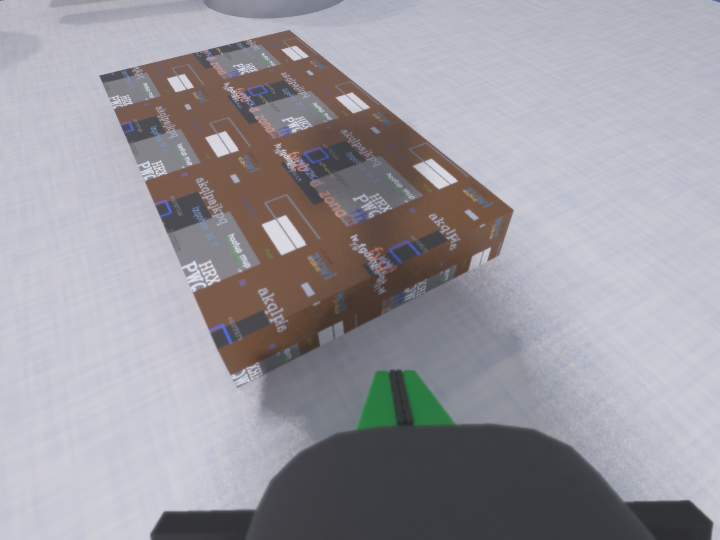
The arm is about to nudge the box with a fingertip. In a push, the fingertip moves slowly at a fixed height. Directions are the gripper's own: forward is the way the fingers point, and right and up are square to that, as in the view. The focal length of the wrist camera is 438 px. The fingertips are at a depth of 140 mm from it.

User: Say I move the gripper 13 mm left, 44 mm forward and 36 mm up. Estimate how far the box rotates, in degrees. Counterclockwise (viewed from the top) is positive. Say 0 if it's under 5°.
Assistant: 0

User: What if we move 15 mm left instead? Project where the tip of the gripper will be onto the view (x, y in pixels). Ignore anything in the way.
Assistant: [348, 389]

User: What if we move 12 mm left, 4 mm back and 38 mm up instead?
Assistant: [356, 276]
